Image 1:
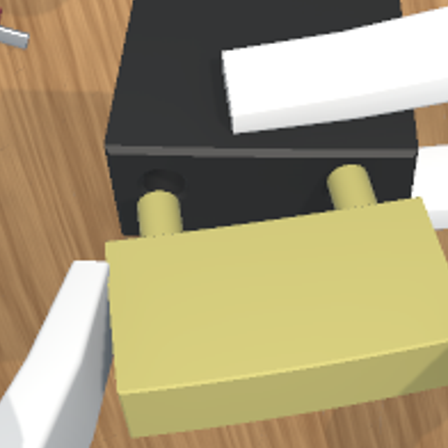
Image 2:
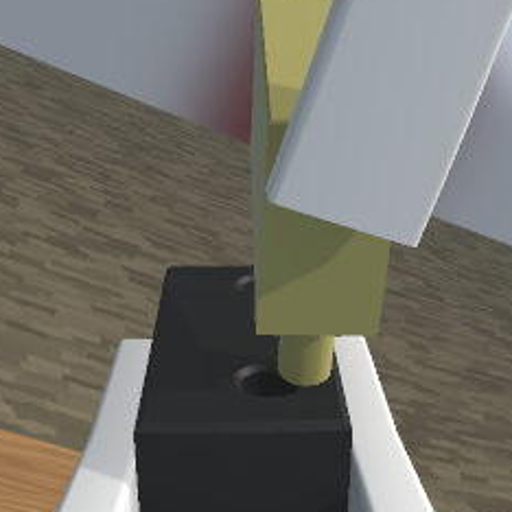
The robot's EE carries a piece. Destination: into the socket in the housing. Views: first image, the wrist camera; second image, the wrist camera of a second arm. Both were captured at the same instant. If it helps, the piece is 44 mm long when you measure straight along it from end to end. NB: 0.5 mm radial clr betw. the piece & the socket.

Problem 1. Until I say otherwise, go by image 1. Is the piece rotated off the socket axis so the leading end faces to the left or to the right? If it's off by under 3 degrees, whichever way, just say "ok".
Left

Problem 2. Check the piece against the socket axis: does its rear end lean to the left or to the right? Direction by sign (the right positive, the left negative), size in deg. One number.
+11
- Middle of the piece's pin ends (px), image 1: (253, 190)
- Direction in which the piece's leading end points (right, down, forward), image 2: [-0.02, 0.94, 0.35]
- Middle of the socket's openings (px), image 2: (266, 326)

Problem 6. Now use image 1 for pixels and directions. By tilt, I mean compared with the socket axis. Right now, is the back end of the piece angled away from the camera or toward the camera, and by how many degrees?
Toward the camera, 3 degrees

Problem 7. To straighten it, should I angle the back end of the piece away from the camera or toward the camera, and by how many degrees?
Away from the camera, 3 degrees
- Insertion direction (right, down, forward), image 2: [0.02, 0.99, 0.15]
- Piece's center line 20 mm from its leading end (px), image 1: (272, 274)
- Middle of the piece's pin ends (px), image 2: (297, 300)
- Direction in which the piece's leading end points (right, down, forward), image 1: [-0.17, -0.58, 0.79]
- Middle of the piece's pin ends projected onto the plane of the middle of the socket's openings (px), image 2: (296, 325)

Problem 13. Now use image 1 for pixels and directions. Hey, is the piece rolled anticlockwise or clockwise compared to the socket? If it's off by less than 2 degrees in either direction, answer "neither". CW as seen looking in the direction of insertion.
neither

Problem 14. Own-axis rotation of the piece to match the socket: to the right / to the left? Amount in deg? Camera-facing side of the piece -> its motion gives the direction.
0 degrees
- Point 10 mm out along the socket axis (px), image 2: (266, 270)

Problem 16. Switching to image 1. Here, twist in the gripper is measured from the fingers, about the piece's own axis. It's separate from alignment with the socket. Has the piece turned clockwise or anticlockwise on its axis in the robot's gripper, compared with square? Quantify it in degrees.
0 degrees

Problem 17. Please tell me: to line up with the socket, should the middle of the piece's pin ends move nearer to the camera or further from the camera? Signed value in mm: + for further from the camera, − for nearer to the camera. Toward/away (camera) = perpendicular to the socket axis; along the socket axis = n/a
+5
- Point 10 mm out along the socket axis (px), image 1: (253, 229)
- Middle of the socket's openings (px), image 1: (255, 188)

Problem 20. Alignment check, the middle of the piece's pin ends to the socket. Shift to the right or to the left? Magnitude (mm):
0 mm
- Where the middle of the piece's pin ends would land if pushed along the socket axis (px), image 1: (253, 172)
